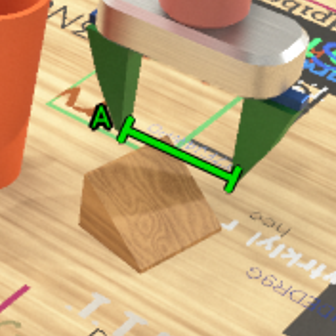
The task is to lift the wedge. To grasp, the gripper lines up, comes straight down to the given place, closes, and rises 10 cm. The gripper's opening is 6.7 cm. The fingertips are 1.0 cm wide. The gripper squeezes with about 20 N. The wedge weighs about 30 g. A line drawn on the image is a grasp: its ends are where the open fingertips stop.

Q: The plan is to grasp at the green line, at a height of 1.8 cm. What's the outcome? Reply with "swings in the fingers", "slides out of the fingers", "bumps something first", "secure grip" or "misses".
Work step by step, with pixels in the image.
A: Open fingertips: [125, 129] and [233, 179]
Way in: clear.
Between the pads: nothing. They close 0.3 cm to the side of it.
Answer: misses
